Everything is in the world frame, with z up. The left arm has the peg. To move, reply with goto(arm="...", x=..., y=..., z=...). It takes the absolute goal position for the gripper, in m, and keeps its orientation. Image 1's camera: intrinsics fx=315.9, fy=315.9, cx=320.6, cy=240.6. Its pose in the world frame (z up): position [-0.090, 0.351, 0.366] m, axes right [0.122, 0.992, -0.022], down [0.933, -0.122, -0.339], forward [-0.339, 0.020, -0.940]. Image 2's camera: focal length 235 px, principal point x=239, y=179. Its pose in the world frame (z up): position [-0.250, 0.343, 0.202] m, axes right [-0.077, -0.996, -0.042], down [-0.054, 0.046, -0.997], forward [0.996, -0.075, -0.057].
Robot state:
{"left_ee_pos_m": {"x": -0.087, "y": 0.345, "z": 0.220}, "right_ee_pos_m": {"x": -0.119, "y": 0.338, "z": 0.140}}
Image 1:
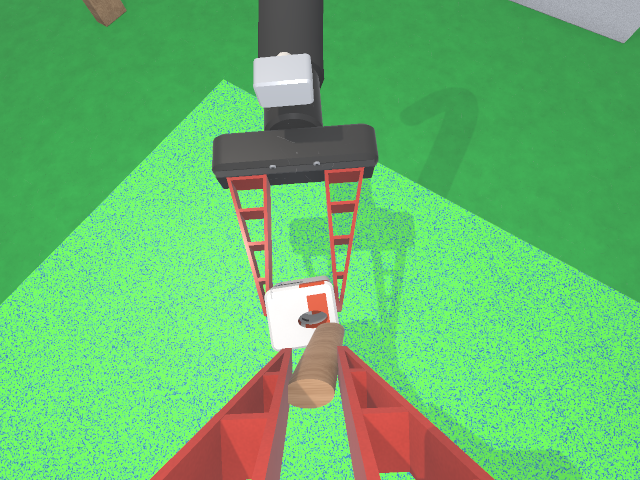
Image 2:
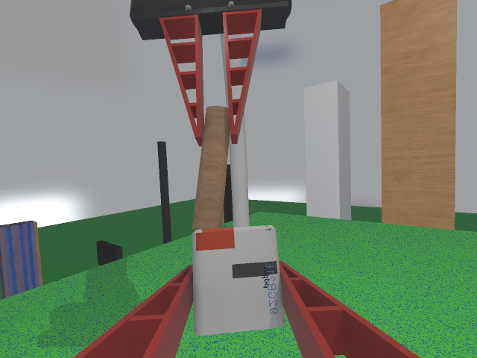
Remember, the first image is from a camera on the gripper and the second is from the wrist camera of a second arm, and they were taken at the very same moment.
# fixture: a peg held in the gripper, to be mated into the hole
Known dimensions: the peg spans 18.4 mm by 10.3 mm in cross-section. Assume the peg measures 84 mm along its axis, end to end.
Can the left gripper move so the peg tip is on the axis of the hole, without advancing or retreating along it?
goto(arm="left", x=-0.095, y=0.335, z=0.222)
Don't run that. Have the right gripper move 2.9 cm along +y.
goto(arm="right", x=-0.119, y=0.367, z=0.140)
